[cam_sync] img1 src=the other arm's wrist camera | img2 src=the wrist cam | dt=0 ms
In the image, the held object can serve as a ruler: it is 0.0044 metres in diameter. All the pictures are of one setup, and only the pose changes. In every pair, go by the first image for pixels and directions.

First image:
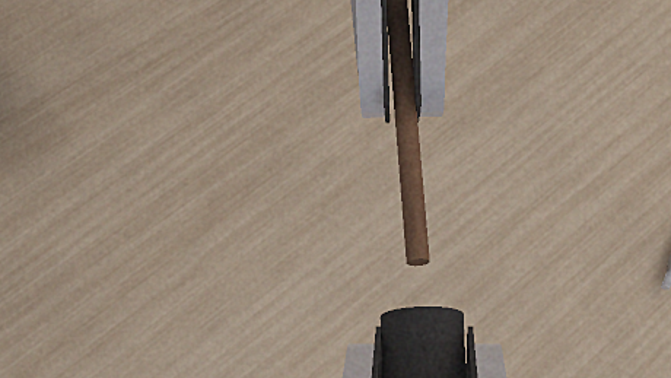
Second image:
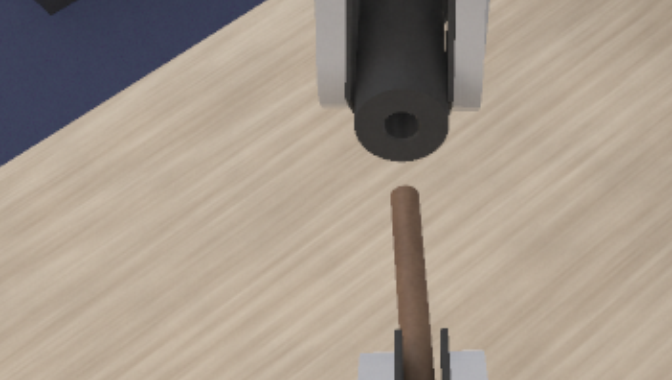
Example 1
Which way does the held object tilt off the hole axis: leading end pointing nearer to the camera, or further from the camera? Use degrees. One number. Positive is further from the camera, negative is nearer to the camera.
-1.2

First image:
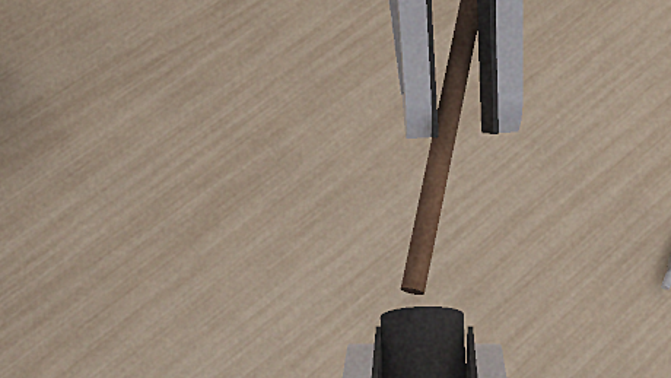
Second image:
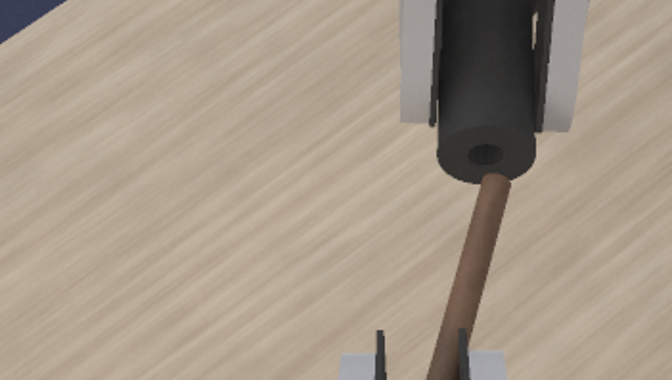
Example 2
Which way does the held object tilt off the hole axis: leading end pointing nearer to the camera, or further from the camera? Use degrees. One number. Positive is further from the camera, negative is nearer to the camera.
0.8
